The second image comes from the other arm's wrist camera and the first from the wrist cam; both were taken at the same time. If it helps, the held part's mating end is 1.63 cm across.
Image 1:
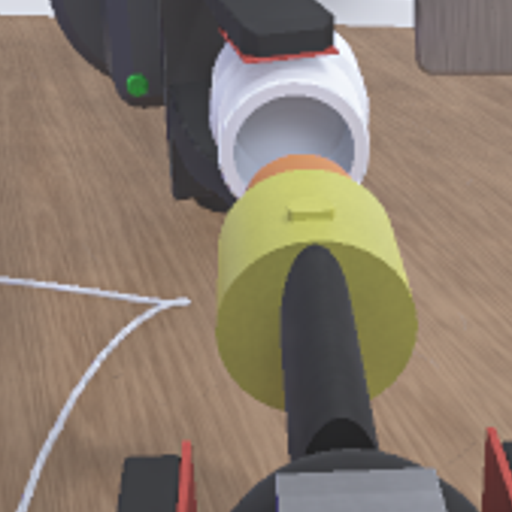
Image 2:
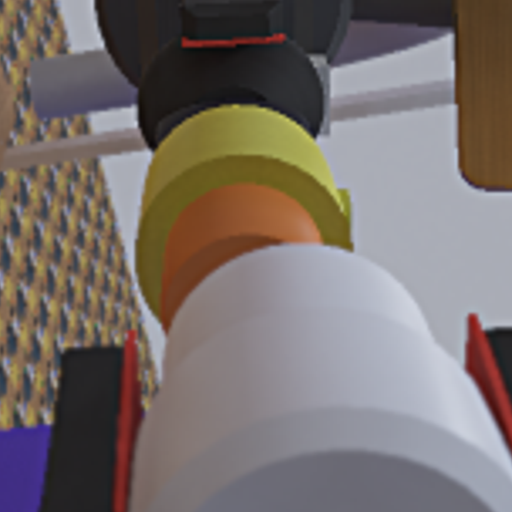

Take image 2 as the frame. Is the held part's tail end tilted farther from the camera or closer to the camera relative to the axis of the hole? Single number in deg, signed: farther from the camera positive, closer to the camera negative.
0.0
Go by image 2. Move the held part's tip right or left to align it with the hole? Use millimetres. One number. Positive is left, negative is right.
-3.5
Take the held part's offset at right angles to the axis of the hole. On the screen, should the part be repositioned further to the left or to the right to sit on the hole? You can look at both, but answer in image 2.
It should be repositioned further to the right.
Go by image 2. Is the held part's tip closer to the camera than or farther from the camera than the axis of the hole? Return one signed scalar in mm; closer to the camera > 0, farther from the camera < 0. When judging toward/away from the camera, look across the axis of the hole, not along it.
0.6
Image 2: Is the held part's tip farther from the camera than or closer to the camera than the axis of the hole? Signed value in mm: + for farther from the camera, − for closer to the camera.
-0.6
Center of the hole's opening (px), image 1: [294, 153]
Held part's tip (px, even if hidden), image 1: [300, 206]
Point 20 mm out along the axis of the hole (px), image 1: [301, 209]
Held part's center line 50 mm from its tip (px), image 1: [327, 415]
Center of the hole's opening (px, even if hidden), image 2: [297, 368]
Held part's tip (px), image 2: [248, 314]
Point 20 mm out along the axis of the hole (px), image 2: [281, 278]
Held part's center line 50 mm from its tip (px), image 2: [234, 158]
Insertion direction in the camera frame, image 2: [0.00, 0.29, -0.96]
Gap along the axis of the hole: 11.0 mm
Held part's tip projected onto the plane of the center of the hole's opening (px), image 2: [253, 367]
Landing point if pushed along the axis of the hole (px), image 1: [296, 175]
